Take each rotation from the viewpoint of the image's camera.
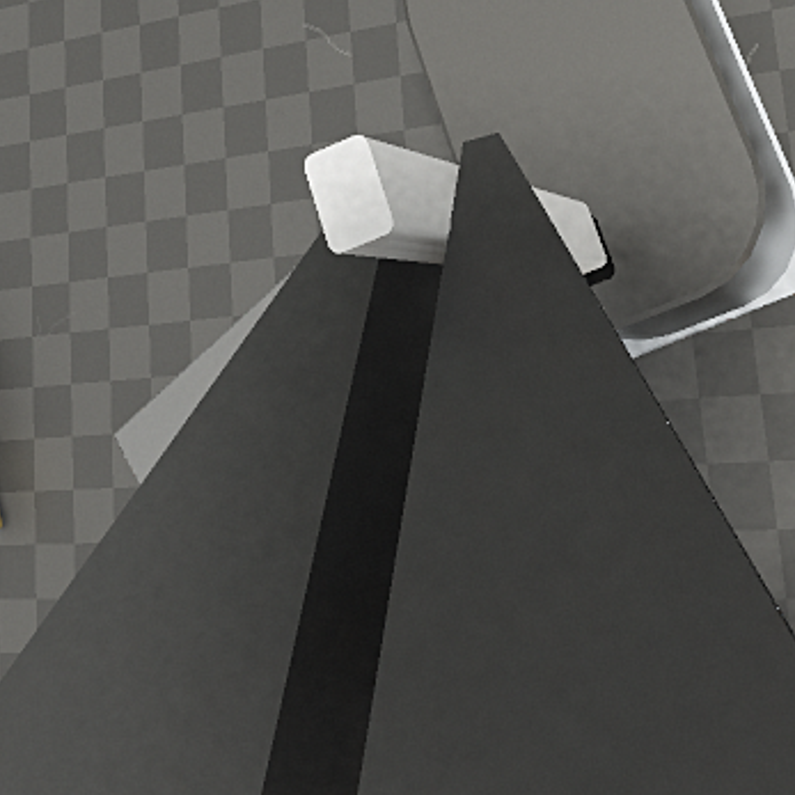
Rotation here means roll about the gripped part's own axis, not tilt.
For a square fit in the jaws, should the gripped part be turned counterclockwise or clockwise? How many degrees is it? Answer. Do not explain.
clockwise, 8°
